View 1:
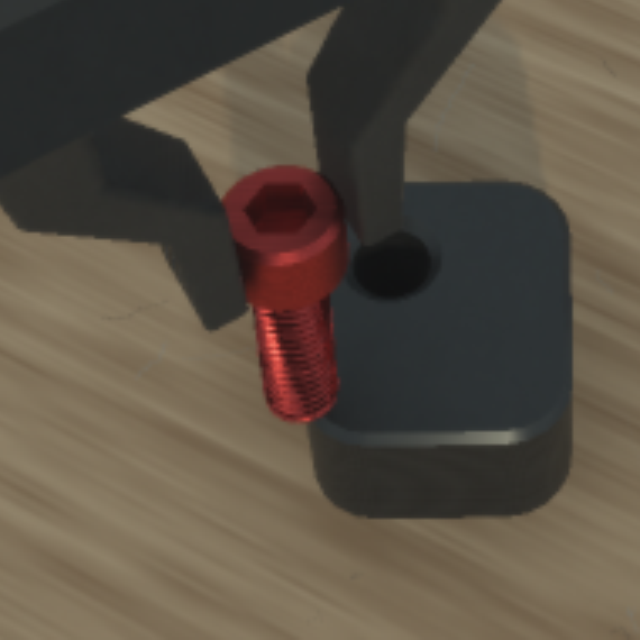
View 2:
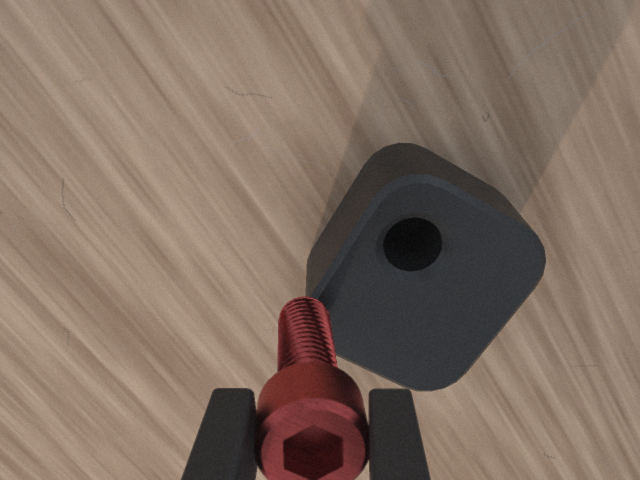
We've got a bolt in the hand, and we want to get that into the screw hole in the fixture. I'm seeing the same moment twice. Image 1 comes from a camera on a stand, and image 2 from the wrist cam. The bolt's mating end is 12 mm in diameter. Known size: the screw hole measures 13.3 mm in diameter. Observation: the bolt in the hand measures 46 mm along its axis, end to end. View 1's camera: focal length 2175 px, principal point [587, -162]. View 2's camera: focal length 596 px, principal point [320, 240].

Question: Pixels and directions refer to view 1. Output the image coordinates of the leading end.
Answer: [301, 393]
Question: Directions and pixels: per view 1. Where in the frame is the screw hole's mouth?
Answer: [391, 257]
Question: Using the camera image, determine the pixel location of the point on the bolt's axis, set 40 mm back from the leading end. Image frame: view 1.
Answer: [283, 234]
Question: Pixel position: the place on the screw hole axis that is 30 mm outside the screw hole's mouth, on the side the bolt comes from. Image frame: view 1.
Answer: [381, 154]
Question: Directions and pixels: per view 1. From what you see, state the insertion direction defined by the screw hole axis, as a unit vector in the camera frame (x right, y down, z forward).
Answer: [-0.01, 0.68, 0.73]
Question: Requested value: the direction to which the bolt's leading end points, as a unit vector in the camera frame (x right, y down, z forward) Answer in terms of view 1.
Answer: [-0.02, 0.75, 0.66]
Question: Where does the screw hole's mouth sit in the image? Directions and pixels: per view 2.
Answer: [414, 248]
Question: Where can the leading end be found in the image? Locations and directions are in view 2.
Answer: [304, 318]
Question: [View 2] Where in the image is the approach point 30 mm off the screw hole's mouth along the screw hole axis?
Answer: [439, 321]
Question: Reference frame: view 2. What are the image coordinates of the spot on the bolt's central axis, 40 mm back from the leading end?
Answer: [311, 429]
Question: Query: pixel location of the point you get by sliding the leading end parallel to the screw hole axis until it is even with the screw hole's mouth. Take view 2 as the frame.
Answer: [304, 313]
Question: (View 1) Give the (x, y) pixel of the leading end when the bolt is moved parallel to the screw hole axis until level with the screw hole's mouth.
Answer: [302, 400]
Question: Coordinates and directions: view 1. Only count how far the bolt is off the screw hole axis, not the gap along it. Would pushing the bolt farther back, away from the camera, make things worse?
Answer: No
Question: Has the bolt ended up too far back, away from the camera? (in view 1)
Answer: No
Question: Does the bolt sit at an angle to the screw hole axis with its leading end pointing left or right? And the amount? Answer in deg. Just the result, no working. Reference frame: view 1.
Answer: Left, 1 deg
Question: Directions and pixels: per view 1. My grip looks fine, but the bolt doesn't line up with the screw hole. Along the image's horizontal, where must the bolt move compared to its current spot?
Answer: To the right of it.
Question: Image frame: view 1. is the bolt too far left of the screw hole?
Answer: yes
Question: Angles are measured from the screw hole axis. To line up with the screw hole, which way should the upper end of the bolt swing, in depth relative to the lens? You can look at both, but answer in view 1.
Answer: Toward the lens
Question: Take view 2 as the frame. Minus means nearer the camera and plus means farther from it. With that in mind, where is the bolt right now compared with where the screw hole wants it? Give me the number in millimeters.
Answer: +13.1 mm
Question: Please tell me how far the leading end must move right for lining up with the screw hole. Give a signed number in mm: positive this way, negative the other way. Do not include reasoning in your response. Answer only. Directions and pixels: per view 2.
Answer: 26.4
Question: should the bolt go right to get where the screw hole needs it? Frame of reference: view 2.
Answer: yes
